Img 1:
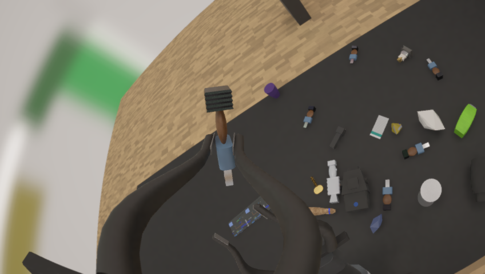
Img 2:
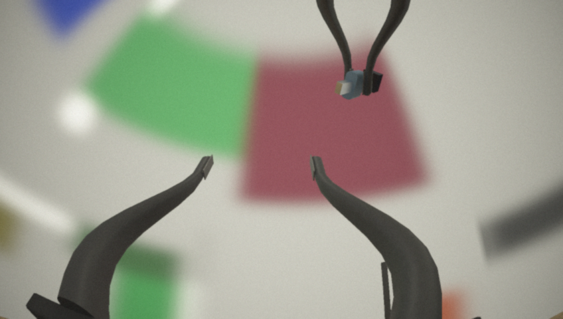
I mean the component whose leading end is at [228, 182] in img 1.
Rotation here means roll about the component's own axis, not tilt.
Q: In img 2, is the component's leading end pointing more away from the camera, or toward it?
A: Toward
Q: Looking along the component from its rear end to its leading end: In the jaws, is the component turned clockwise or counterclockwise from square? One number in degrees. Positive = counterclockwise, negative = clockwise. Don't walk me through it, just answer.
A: 11
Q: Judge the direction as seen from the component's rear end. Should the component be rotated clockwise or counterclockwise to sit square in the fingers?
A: Clockwise
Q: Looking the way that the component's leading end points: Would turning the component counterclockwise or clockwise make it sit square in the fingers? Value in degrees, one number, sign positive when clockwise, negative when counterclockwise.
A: 11
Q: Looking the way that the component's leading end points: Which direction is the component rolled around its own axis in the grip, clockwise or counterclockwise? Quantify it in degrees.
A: 11° counterclockwise
